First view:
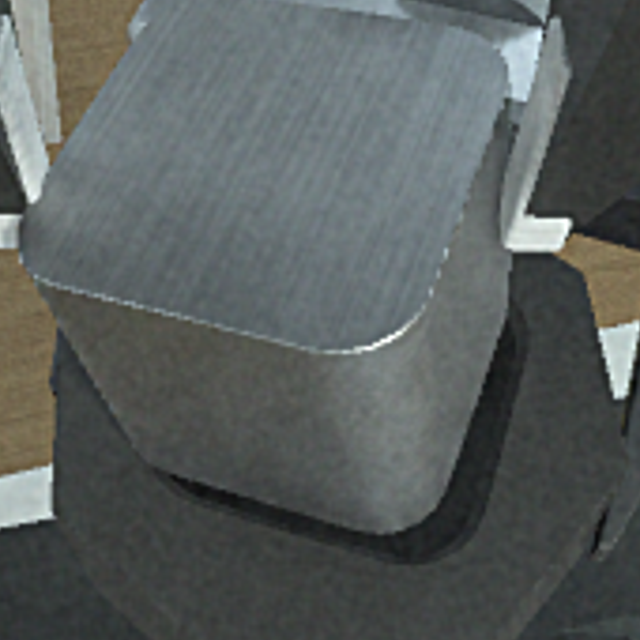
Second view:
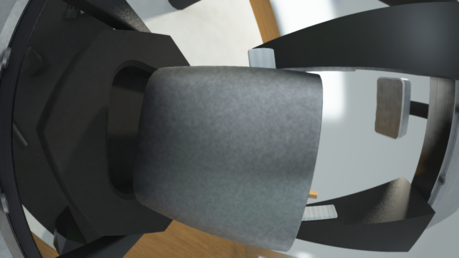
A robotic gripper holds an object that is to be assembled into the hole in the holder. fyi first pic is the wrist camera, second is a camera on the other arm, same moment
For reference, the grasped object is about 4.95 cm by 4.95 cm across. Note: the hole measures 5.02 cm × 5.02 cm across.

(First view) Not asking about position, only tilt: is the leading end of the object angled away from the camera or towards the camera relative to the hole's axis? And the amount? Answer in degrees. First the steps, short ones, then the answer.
If it were straight, the object would be seen about 32° from end-on
It's seen about 32° from end-on
Its tail end leans 32 - 32 = 0°
Final answer: 0°
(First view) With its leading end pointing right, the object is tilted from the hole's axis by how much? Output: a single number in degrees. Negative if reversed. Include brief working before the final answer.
Leading end at (320, 357)
30 mm back along its center line: (288, 236)
If it were straight, that would be at (317, 234)
The difference has a component of 28.9 px left
At about 7.83 px/mm, that's 28.9 / 7.83 = 3.7 mm
Its tail end leans asin(3.7 / 30) = 7° that way, so its leading end points right
Final answer: 7
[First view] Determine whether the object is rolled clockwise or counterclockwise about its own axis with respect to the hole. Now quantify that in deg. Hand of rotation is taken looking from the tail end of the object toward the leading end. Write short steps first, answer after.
Across its leading end, its midline runs from (175, 320) to (477, 398)
Matched to the hole, that would run from (172, 327) to (480, 391)
So it's rolled about 3° clockwise
Final answer: clockwise, 3°
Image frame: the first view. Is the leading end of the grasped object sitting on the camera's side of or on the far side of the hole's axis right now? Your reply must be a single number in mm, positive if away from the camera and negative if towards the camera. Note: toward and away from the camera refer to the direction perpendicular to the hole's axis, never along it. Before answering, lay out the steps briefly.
The first view: leading end at (320, 357), hole at (344, 383)
The second view: leading end at (180, 139), hole at (159, 131)
Let g be the gap along the axis, d the offset away from the first view's camera, and s the offset to the right in the first view
s ≈ -3.7 mm
In the first view it looks 3.9 mm out along the axis: 0.51 g + 0.86 d + 0.02 s = 3.9
In the second view it looks 9.2 mm out along the axis: 0.72 g - 0.66 d - 0.22 s = 9.2
Solving: g = 10.3 mm, d = -1.5 mm
Final answer: -1.5
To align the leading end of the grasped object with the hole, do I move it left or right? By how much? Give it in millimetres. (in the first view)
right, 3.7 mm
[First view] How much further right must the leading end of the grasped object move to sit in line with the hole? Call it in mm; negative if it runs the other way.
3.7
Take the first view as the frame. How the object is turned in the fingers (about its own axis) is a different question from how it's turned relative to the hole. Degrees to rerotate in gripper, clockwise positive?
-22°
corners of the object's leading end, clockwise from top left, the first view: (236, 203), (522, 266), (423, 551), (108, 454)
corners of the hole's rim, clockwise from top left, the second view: (119, 57), (191, 88), (189, 175), (114, 201)
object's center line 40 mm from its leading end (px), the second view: (278, 157)
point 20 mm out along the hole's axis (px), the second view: (197, 132)
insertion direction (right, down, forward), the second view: [-0.95, -0.02, 0.32]
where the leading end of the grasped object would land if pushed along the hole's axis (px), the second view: (162, 137)
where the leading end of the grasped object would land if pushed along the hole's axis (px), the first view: (321, 391)
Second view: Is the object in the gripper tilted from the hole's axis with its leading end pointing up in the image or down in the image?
up
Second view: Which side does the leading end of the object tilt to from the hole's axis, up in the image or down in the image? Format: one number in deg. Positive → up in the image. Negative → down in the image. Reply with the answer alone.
7
